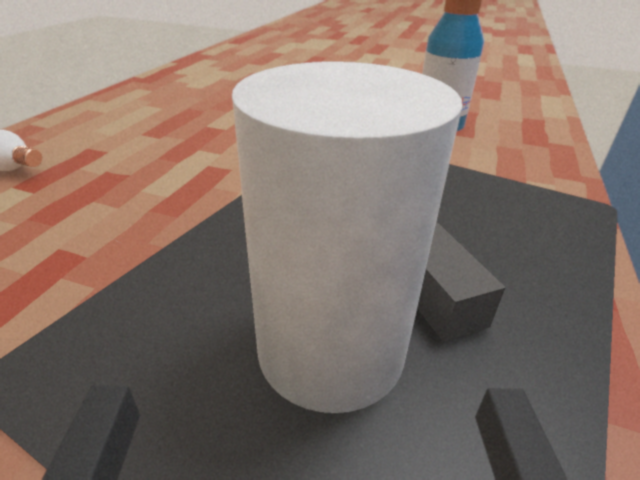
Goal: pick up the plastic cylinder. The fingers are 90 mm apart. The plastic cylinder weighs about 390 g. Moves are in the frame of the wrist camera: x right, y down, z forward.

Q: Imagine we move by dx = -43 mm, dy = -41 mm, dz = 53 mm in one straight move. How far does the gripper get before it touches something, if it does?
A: About 43 mm

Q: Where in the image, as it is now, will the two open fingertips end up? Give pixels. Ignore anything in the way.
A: [82, 242] and [317, 245]

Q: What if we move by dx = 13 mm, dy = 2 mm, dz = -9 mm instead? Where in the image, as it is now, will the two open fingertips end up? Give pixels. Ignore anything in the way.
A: [171, 425] and [547, 427]

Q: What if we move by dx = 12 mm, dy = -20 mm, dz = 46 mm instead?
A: [221, 299] and [467, 302]
